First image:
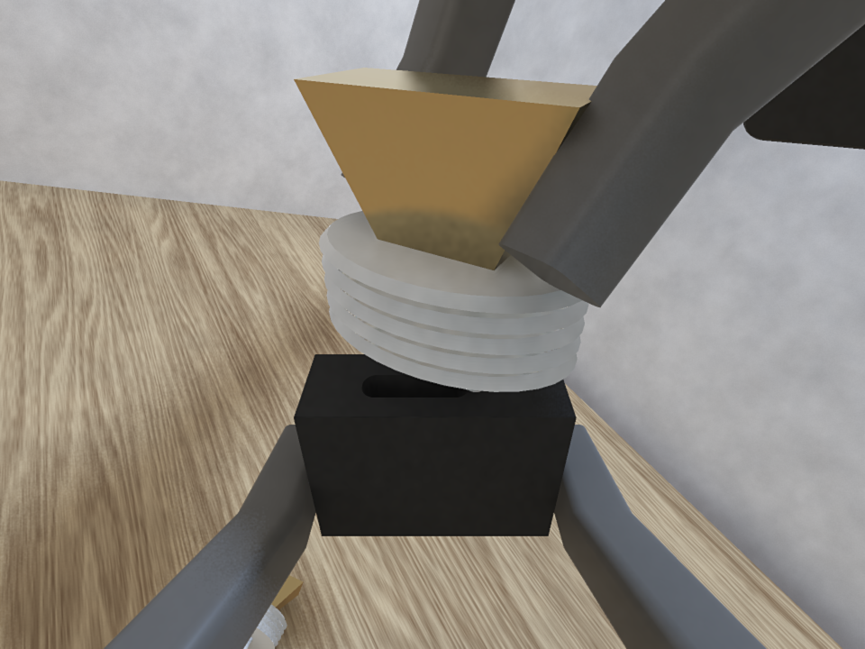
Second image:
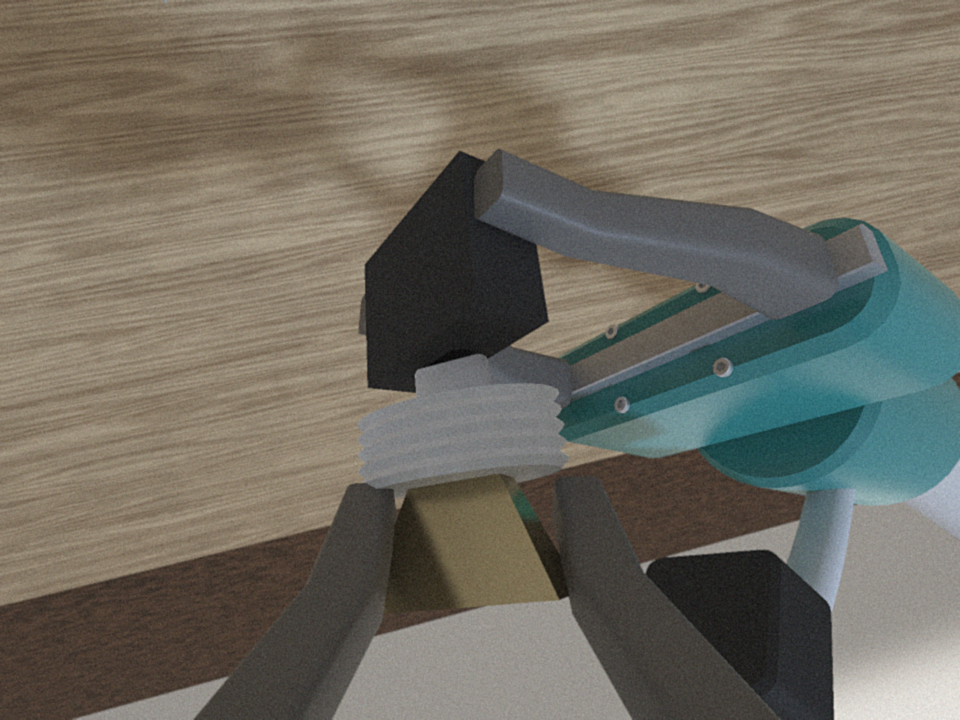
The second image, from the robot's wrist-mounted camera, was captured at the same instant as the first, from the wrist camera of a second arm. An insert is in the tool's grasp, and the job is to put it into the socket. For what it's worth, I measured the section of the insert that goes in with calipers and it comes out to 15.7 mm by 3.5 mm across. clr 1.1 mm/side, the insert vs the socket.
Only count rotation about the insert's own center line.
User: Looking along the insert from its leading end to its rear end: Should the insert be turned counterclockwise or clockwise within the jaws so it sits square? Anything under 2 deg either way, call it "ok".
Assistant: counterclockwise
